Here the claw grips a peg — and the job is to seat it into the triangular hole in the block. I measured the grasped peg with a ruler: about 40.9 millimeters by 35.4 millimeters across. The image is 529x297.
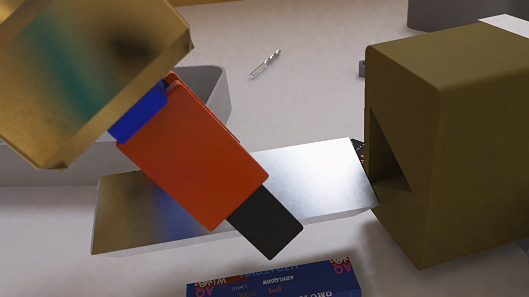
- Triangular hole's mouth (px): x=382, y=160
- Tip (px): x=362, y=185
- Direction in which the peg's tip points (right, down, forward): [0.98, -0.15, 0.11]
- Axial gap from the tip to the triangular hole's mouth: 10 mm
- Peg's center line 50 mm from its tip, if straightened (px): x=258, y=213
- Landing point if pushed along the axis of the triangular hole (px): x=382, y=180

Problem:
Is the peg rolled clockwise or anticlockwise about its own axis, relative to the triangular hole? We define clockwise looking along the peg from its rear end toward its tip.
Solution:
Anticlockwise

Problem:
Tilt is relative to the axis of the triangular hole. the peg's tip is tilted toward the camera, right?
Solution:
yes

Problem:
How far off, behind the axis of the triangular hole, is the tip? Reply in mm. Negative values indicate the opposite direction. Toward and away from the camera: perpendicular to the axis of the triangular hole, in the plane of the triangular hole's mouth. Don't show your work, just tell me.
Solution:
6

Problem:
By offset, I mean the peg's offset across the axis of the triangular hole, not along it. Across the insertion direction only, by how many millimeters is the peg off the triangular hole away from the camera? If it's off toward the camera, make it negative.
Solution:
+6 mm

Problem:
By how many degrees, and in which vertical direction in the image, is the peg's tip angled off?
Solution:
5° down

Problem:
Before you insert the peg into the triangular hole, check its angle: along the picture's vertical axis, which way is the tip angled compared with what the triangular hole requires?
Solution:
Down
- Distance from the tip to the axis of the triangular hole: 11 mm
